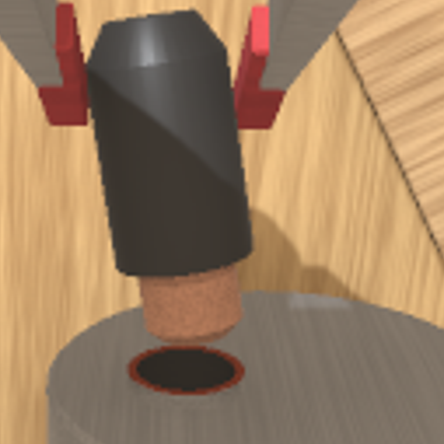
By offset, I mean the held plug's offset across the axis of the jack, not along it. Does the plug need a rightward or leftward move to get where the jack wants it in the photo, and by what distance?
Leftward, 2 mm
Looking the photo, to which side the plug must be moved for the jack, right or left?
Left
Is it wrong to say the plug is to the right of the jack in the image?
No
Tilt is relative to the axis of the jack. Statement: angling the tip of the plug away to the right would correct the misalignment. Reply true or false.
false
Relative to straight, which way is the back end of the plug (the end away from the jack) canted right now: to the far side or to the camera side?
Far side
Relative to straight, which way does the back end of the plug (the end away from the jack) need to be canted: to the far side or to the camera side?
Camera side
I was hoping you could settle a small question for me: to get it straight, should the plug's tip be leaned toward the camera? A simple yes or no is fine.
No
